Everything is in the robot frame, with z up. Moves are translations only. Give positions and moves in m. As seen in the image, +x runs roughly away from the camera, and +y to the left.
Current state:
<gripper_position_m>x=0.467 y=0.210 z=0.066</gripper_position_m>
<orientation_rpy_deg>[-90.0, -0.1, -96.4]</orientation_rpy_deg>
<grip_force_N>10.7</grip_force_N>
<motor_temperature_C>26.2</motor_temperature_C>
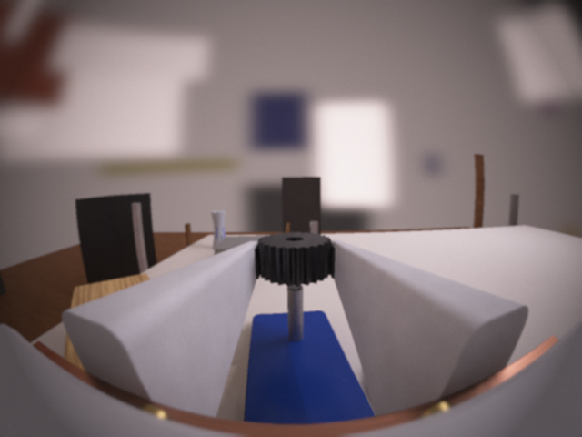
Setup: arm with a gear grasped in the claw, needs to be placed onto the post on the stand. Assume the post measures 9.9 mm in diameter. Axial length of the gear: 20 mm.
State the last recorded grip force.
10.7 N

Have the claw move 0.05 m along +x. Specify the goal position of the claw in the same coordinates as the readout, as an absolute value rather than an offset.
x=0.517 y=0.210 z=0.066
